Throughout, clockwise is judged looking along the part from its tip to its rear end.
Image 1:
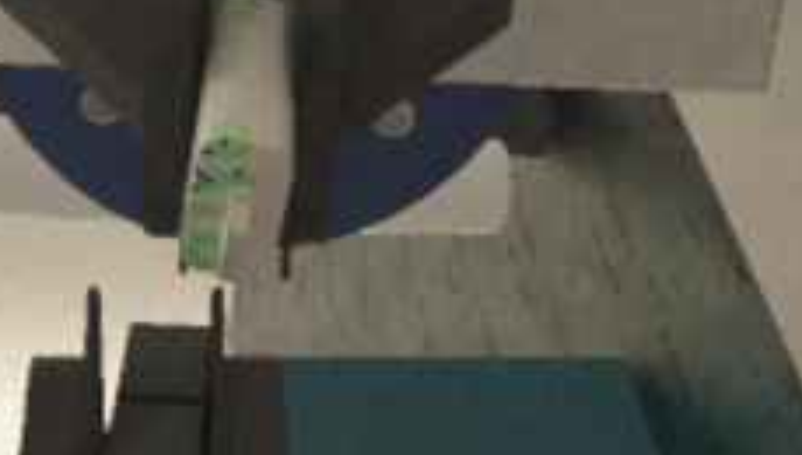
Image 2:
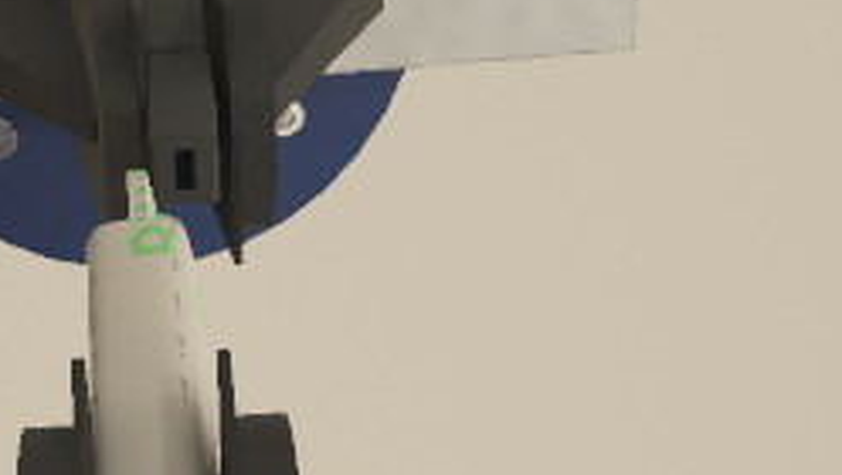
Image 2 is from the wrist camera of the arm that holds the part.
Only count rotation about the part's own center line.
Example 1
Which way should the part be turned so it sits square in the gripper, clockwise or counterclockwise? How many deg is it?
9° counterclockwise
